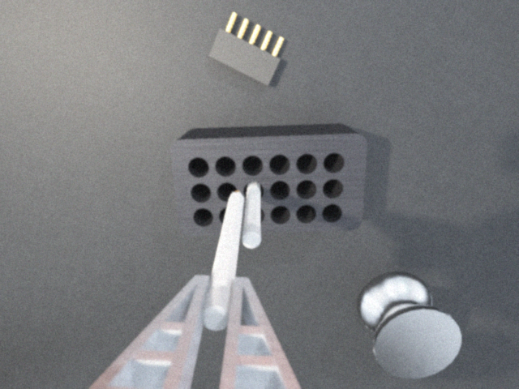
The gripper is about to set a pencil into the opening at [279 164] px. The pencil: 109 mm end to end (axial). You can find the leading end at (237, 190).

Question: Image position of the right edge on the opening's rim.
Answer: (290, 164)
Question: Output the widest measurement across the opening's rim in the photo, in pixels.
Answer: 21
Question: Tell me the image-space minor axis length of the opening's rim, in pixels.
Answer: 20
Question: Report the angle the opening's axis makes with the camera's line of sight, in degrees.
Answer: 14
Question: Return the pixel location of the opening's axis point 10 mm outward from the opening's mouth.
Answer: (280, 169)
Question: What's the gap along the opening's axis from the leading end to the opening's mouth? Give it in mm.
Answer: Unclear from nearly end-on: about 7 to 29 mm. A side view would help.
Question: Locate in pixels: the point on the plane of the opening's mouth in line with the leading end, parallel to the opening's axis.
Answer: (239, 183)
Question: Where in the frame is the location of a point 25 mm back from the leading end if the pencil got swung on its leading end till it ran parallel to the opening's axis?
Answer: (235, 206)
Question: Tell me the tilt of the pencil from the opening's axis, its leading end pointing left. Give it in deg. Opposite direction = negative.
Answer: 0
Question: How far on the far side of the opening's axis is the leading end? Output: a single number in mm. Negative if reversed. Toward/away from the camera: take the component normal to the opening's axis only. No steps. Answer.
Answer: 11.1
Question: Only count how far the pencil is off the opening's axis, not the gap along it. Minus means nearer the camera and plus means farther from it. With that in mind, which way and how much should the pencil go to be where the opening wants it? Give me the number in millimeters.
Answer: -11.1 mm
